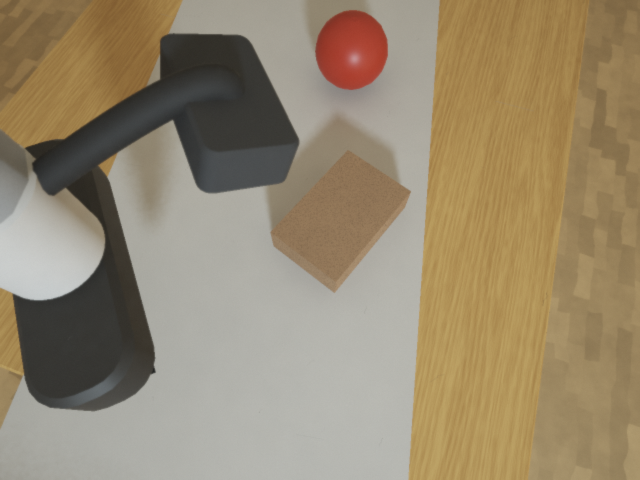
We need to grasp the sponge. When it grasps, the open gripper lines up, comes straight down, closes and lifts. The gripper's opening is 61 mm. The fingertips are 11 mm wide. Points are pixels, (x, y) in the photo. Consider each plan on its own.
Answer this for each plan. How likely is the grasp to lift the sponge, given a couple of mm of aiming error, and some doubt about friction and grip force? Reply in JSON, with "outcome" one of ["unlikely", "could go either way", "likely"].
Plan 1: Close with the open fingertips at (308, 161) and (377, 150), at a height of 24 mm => {"outcome": "unlikely"}
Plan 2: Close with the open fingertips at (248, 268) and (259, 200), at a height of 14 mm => {"outcome": "unlikely"}
